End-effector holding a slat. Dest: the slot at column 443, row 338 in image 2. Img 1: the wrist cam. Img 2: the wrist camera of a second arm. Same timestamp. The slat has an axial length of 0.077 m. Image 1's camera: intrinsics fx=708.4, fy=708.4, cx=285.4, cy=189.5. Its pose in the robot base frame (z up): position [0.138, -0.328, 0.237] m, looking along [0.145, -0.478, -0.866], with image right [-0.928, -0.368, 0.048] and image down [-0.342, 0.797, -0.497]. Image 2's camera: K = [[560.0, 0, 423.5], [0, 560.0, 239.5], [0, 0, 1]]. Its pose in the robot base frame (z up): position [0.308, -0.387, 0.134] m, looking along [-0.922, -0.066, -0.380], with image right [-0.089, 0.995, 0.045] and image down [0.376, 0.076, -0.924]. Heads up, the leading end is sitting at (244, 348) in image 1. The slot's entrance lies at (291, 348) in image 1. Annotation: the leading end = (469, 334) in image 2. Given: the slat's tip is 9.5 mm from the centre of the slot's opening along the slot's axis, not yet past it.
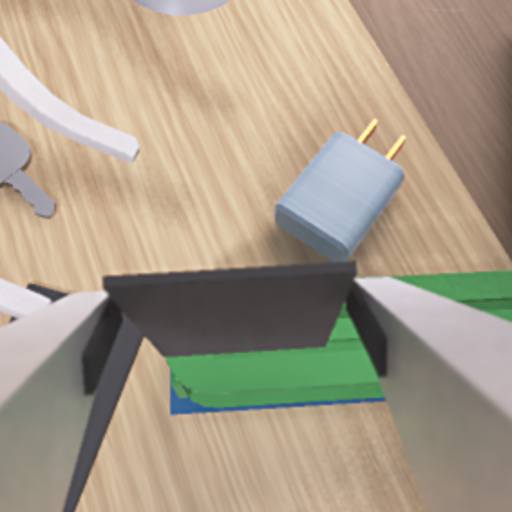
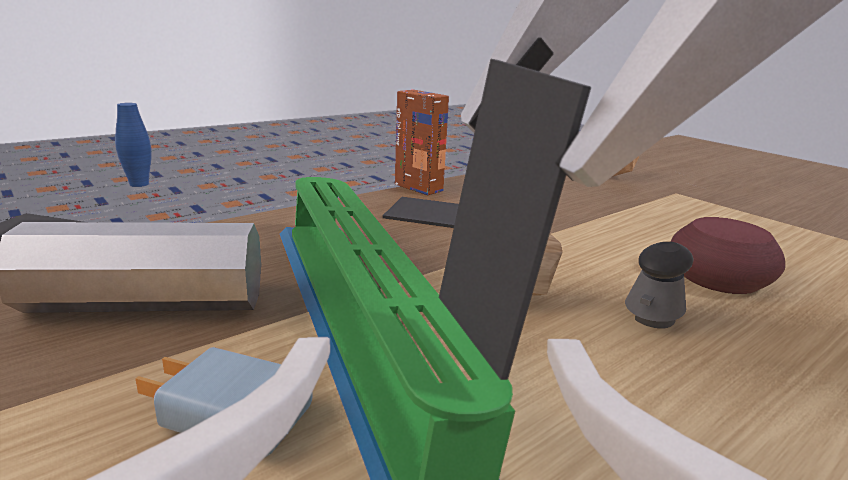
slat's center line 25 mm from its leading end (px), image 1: (241, 331)
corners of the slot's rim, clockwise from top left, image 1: (211, 346), (368, 337), (370, 349), (212, 359)
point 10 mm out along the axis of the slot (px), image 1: (293, 341)
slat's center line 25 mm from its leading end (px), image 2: (487, 259)
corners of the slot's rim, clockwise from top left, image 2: (414, 305), (423, 305), (479, 379), (468, 380)
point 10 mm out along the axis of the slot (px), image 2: (448, 311)
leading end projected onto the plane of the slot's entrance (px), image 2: (464, 361)
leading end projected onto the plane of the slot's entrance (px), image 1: (244, 355)
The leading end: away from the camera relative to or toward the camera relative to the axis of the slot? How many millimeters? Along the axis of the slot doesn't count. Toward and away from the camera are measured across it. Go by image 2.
11.3 mm toward
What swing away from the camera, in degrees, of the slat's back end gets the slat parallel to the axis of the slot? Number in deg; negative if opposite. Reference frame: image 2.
+1
